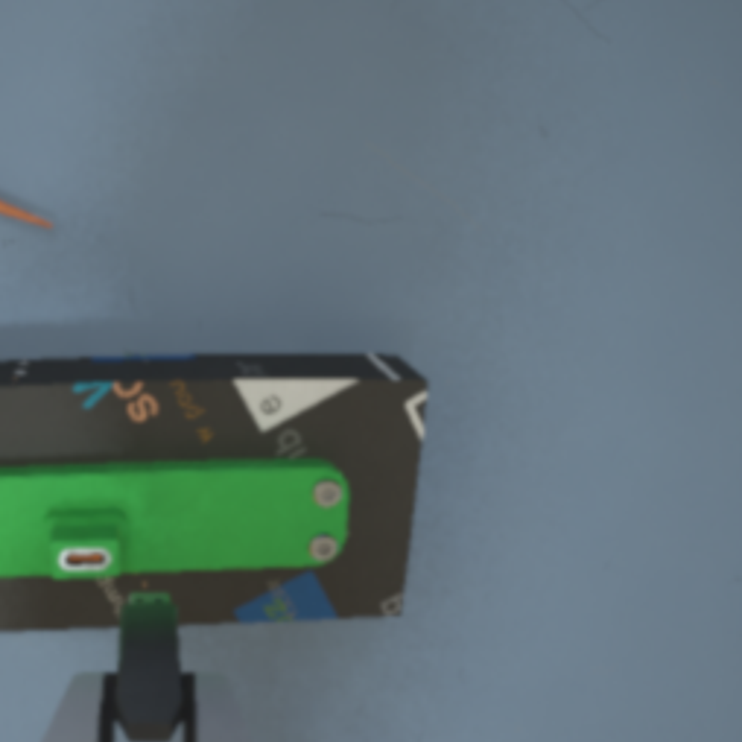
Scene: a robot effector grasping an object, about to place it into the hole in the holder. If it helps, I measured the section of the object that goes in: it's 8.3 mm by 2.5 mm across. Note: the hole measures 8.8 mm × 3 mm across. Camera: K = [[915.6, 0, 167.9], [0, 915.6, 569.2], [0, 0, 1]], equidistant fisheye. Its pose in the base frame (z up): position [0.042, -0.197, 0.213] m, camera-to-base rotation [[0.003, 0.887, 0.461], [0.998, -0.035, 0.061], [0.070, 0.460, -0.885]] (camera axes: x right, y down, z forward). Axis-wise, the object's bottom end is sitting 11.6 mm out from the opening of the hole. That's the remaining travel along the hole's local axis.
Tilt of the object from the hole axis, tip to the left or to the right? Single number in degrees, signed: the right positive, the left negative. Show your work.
Tip at (149, 597)
30 mm back along its center line: (149, 683)
If it were straight, that would be at (158, 683)
The difference has a component of 9.1 px to the left
At about 5.84 px/mm, that's 9.1 / 5.84 = 1.6 mm
Its tail end leans asin(1.6 / 30) = 3° that way, so its tip points to the right
Answer: 3

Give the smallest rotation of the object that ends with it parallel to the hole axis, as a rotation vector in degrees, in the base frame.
[-3, 0, 0]

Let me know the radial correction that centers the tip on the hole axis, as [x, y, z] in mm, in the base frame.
[-3.3, -12.7, 0.0]

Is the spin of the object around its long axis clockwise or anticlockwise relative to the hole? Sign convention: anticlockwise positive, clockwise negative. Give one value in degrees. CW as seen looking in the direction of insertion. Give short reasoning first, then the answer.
Across its tip, its midline runs from (128, 598) to (169, 597)
Matched to the hole, that would run from (128, 598) to (169, 597)
So it's rolled about 0°
Answer: 0

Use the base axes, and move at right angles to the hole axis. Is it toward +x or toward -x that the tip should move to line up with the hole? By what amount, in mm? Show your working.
Move to the right ≈ -12.7 mm, along [-0.01, 1.00, 0.00]
Move further from the camera ≈ -3.4 mm, along [1.00, 0.01, 0.00]
x: -12.7 × -0.01 + -3.4 × 1.0 = -3.3 mm
Answer: 3.3 mm -x

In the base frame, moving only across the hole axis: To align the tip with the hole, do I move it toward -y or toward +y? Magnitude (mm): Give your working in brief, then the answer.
Move to the right ≈ -12.7 mm, along [-0.01, 1.00, 0.00]
Move further from the camera ≈ -3.4 mm, along [1.00, 0.01, 0.00]
y: -12.7 × 1.0 + -3.4 × 0.01 = -12.7 mm
Answer: 12.7 mm -y

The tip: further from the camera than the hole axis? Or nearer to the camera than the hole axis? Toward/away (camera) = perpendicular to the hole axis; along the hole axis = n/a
further

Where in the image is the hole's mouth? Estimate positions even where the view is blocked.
(84, 559)

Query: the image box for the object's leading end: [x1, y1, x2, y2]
[128, 592, 169, 603]

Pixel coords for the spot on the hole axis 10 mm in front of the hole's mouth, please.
(84, 582)

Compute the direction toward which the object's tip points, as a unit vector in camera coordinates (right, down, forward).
[-0.02, -0.46, 0.89]

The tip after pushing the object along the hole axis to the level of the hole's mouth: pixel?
(146, 571)
